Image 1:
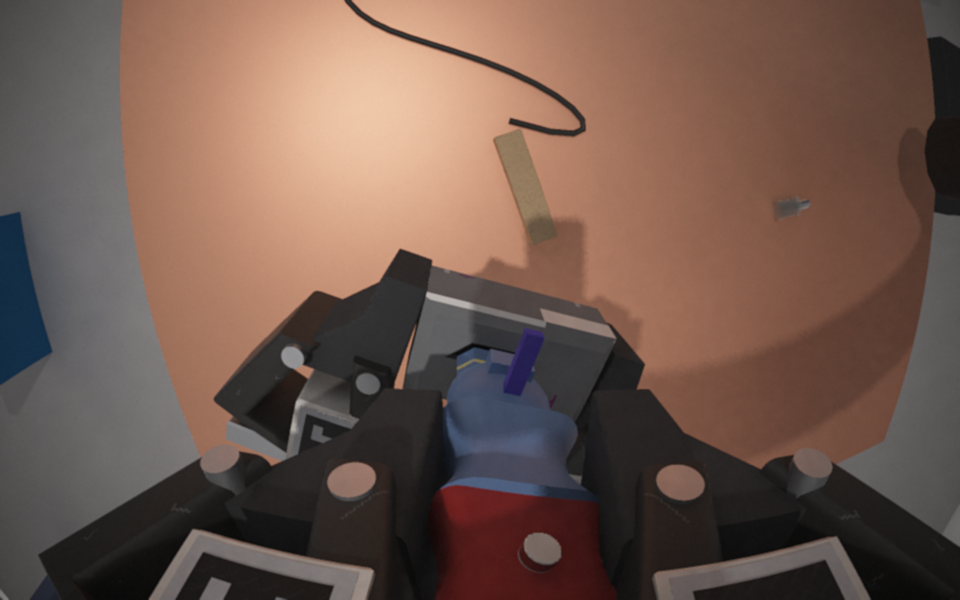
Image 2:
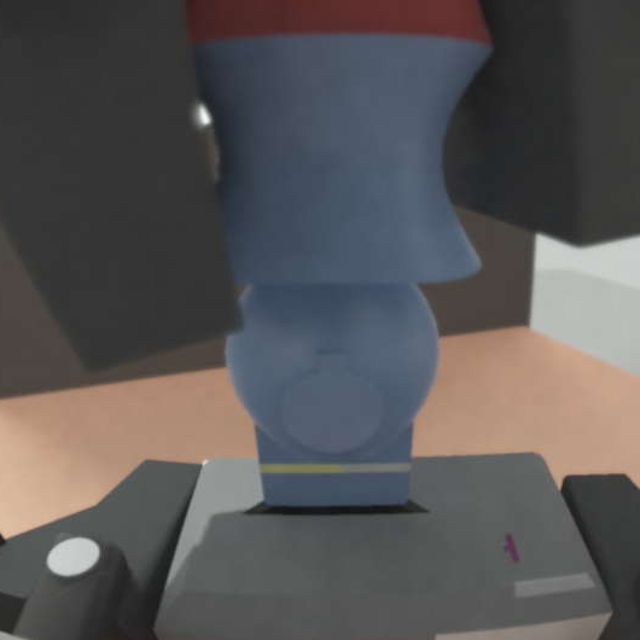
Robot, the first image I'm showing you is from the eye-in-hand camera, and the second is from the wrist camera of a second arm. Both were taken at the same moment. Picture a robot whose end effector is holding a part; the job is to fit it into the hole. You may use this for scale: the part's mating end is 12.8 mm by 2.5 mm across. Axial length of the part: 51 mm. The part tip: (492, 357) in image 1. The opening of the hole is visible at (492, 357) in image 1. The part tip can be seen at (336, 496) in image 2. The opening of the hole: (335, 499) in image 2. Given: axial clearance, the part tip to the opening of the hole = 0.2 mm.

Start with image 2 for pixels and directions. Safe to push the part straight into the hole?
Yes. It's lined up and straight, so push it straight in.

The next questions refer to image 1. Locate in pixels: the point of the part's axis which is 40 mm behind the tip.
(517, 544)

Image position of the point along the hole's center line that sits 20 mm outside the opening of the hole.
(501, 430)

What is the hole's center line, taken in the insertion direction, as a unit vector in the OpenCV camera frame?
[-0.05, -0.41, 0.91]

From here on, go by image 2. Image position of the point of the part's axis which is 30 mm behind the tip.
(329, 146)

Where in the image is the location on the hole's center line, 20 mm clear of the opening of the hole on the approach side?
(330, 289)

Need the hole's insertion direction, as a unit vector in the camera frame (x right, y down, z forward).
[0.00, 0.89, 0.46]

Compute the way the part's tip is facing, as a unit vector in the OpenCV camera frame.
[0.00, 0.89, 0.46]

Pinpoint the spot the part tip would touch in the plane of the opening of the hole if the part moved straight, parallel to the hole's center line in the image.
(336, 498)

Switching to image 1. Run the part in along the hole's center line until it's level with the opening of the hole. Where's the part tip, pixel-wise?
(492, 357)

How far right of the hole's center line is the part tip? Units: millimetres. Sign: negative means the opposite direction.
0.1

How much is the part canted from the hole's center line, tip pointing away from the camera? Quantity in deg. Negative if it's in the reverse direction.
0
